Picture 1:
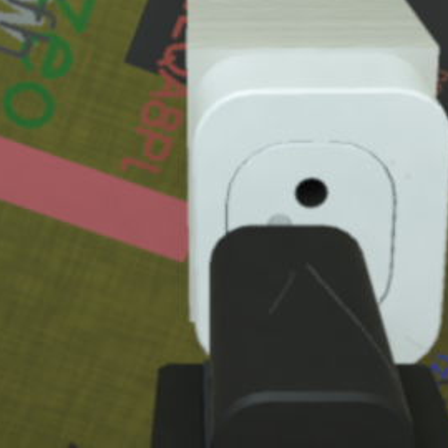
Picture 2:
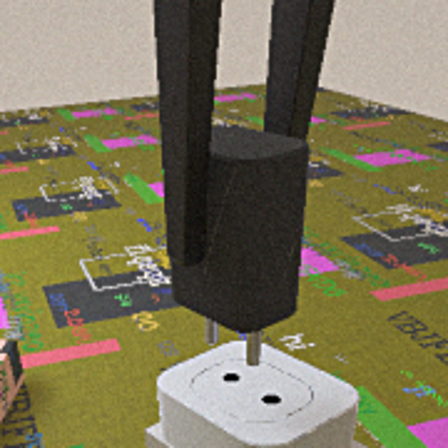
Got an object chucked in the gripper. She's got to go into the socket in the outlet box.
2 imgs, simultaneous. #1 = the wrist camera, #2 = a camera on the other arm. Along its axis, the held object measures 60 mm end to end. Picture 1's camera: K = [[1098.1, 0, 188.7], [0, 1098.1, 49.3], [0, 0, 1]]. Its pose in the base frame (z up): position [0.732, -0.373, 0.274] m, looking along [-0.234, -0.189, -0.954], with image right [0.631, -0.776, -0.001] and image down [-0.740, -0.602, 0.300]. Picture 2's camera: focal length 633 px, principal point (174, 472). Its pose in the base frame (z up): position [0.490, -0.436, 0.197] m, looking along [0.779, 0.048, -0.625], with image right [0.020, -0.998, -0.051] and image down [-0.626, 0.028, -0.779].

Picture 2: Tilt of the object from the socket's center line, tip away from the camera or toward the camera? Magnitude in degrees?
1° away

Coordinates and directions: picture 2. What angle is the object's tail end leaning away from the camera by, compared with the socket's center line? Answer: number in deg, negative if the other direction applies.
-1

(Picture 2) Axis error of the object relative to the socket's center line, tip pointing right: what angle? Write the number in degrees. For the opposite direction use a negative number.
0

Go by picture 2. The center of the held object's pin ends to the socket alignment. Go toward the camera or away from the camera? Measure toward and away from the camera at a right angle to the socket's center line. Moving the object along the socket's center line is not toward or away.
Away
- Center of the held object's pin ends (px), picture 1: (277, 272)
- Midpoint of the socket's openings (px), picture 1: (310, 238)
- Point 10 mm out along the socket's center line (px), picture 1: (315, 264)
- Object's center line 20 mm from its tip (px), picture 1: (286, 336)
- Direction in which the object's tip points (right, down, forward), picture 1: [0.01, -0.32, 0.95]
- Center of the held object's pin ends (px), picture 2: (231, 352)
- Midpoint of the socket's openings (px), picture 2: (250, 388)
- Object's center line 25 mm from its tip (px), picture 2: (232, 275)
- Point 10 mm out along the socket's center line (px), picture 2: (251, 361)
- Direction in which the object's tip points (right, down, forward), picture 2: [0.05, 0.77, 0.64]
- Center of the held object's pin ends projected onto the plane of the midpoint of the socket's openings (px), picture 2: (231, 394)
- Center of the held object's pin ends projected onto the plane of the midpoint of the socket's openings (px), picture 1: (271, 232)
